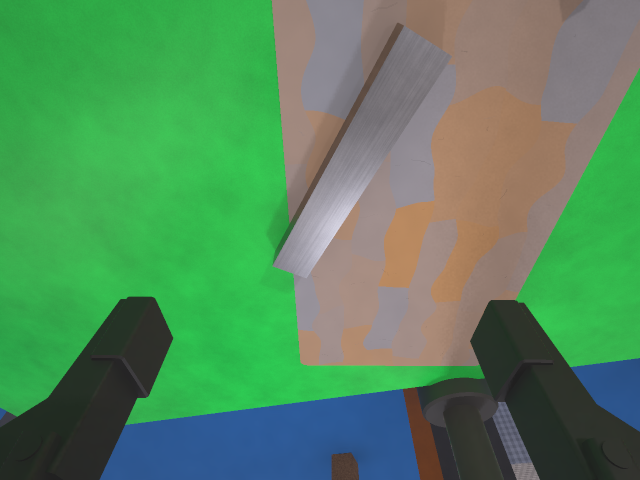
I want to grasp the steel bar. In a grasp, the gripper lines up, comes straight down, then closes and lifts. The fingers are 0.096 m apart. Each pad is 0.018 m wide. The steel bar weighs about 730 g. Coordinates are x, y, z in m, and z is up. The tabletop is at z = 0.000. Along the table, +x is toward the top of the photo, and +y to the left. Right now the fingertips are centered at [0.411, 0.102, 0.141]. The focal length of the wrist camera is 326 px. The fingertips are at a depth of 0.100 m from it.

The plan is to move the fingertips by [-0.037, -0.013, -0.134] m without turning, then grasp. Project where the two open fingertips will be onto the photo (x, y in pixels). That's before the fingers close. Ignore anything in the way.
[272, 198] and [408, 199]

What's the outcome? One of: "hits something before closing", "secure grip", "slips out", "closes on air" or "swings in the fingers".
swings in the fingers
